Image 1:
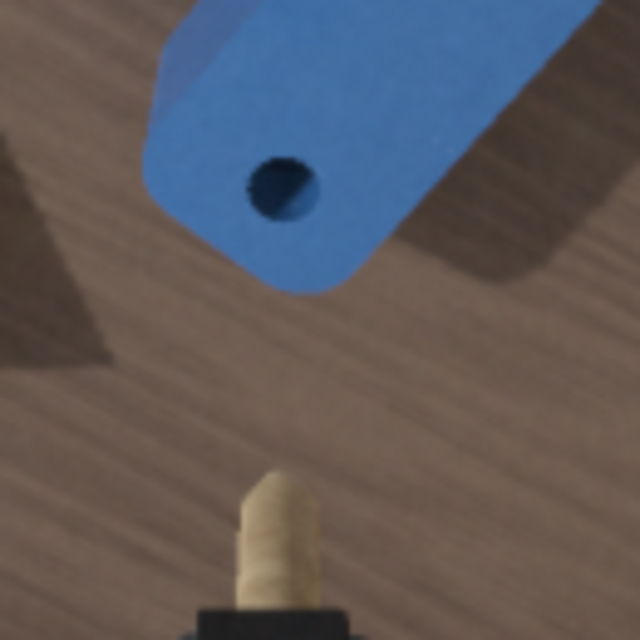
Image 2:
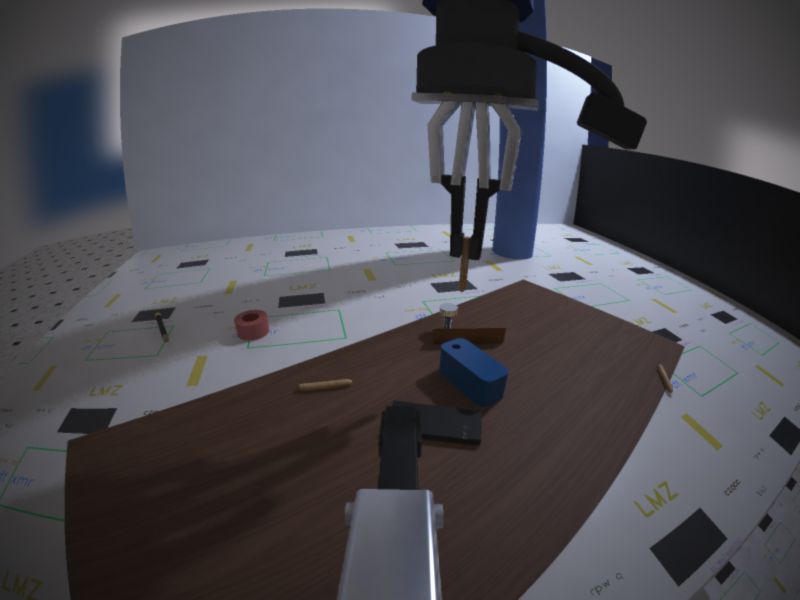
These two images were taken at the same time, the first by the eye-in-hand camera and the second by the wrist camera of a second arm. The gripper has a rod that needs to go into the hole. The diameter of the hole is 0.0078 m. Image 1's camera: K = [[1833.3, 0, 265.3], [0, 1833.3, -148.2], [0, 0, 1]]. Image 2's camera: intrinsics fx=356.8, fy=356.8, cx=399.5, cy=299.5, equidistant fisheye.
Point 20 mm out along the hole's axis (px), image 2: [458, 326]
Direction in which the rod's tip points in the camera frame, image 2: [-0.03, 0.91, 0.42]
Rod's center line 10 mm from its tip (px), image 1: [278, 567]
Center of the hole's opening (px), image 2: [456, 346]
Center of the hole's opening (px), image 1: [283, 190]
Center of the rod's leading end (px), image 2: [461, 291]
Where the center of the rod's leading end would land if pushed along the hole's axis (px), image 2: [456, 346]
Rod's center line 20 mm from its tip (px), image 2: [464, 267]
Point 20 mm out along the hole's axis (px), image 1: [282, 285]
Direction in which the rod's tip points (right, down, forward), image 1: [0.02, -0.28, 0.96]
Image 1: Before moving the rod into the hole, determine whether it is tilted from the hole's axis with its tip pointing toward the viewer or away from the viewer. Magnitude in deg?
0 deg
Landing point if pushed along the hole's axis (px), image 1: [284, 190]
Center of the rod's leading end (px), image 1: [280, 486]
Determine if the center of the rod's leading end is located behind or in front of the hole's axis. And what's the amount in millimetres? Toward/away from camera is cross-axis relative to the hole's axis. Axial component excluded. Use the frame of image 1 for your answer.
0 mm
